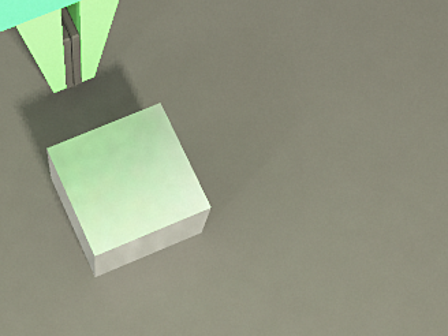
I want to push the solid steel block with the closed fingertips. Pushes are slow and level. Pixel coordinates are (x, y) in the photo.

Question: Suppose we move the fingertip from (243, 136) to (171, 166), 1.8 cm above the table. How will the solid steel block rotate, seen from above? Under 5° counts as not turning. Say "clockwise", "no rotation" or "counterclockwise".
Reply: no rotation

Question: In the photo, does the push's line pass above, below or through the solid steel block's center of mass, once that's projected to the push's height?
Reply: Through it

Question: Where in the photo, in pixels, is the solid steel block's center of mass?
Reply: (127, 192)
